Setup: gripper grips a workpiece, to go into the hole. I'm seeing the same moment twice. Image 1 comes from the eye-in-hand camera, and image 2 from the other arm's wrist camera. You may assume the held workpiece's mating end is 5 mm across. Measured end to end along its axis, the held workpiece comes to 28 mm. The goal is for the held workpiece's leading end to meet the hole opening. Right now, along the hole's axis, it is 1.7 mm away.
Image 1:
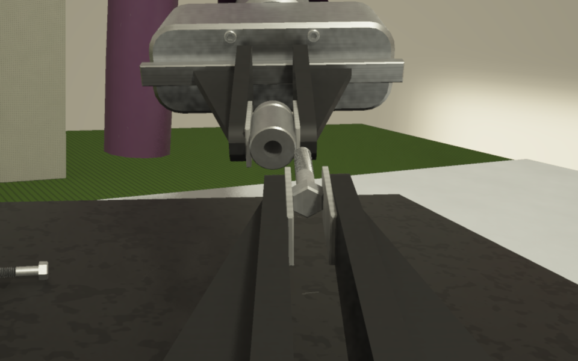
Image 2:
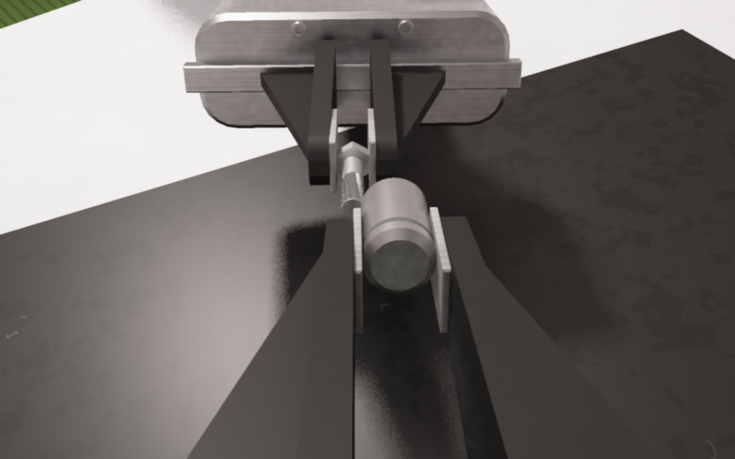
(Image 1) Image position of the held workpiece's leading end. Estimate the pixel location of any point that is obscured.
(302, 154)
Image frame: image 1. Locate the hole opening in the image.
(272, 149)
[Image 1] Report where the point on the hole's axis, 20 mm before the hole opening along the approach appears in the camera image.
(272, 180)
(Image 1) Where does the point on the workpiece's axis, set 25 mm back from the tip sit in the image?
(306, 196)
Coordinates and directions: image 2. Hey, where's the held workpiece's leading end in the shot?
(352, 209)
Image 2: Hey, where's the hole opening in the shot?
(393, 207)
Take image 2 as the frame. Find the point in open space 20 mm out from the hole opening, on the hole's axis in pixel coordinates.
(389, 169)
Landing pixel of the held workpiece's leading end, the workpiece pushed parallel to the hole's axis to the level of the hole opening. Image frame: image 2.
(352, 212)
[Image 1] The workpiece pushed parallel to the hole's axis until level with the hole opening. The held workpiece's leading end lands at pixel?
(302, 152)
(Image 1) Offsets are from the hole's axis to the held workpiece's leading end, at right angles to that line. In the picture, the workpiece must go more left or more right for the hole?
More left
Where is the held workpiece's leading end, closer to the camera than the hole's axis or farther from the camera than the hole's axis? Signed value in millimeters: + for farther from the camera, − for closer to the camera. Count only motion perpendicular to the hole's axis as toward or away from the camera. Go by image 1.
1
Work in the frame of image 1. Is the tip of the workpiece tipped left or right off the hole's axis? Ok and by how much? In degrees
0.0 deg
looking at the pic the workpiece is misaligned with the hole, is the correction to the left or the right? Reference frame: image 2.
to the right
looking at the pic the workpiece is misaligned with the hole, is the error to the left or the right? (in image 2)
to the left
